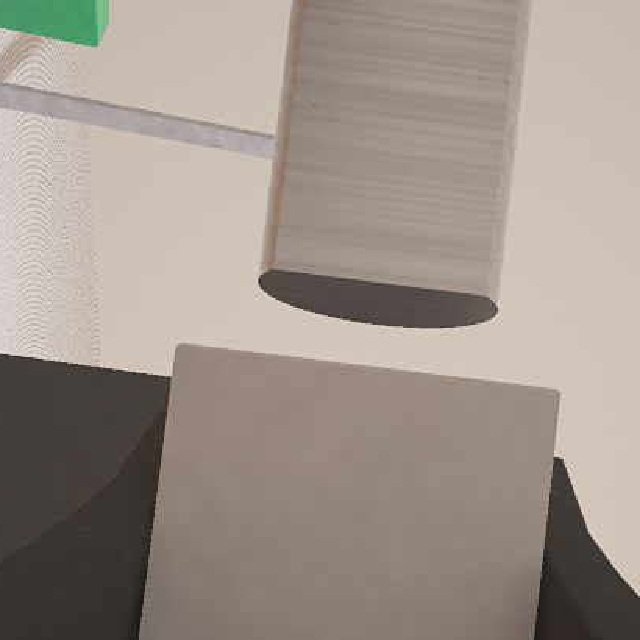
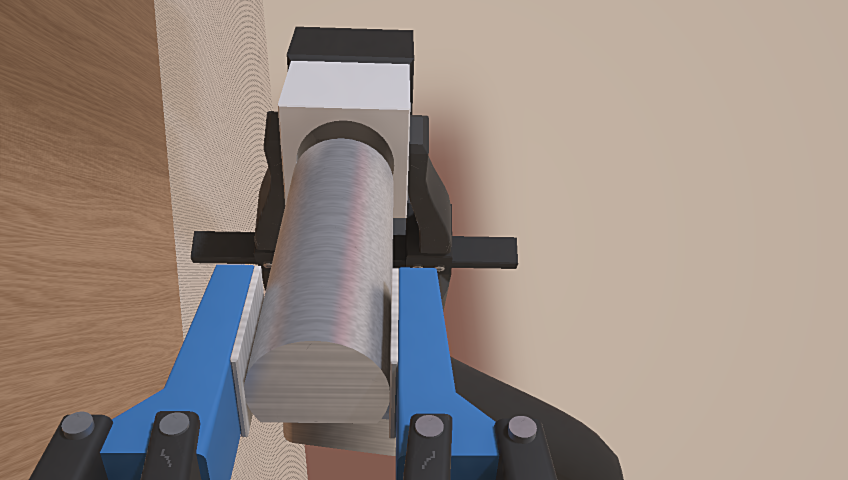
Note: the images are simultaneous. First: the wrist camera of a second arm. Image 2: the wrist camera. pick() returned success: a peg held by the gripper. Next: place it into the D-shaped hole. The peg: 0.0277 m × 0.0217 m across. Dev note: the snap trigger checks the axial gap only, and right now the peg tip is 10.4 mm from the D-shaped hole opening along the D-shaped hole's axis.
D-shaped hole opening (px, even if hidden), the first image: x=367, y=389
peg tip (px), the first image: x=378, y=300
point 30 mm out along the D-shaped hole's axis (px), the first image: x=397, y=134
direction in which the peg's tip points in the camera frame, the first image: [-0.12, 0.99, -0.03]
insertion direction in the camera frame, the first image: [-0.12, 0.99, -0.03]
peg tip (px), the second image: x=343, y=183
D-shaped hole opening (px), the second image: x=345, y=164
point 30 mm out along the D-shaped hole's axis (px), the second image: x=338, y=223
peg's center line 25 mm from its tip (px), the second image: x=336, y=235
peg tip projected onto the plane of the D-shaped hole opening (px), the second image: x=345, y=164
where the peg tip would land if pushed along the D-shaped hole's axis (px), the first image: x=367, y=389

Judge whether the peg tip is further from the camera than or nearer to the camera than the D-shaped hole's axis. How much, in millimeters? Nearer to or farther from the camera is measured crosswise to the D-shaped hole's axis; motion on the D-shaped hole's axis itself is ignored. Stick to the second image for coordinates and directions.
0 mm
